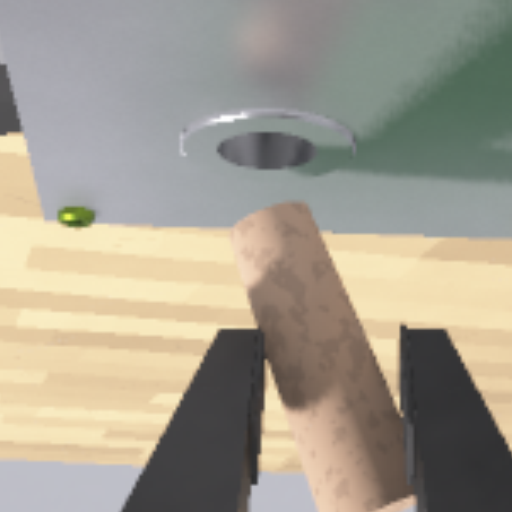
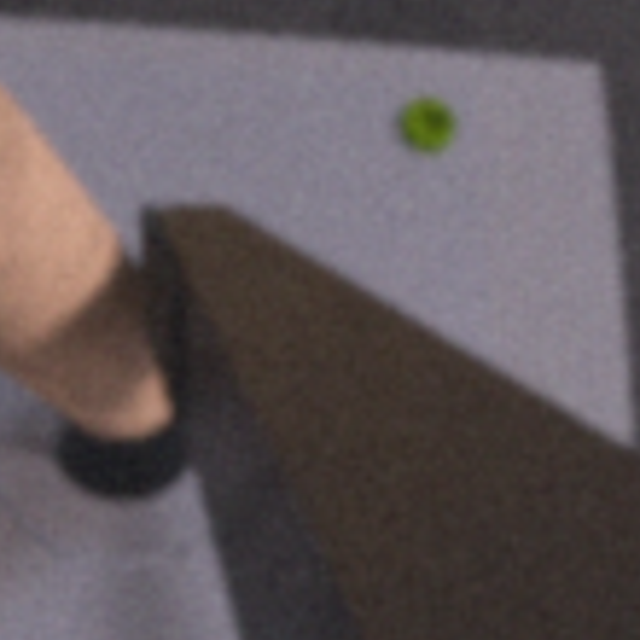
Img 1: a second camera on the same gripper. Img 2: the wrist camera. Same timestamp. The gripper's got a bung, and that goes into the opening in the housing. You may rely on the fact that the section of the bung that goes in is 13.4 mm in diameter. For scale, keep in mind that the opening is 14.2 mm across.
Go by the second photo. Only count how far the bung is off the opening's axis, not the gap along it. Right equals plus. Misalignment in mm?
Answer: -1 mm
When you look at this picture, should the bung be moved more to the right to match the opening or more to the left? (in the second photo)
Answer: right
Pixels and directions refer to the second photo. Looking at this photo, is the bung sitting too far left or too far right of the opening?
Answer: It's sitting too far left.
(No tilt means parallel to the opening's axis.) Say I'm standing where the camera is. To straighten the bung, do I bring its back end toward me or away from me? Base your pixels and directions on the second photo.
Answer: Away
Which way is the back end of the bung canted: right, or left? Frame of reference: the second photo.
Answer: It's canted left.
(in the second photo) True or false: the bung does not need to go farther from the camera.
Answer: True
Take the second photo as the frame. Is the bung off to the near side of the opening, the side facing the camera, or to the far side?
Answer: far
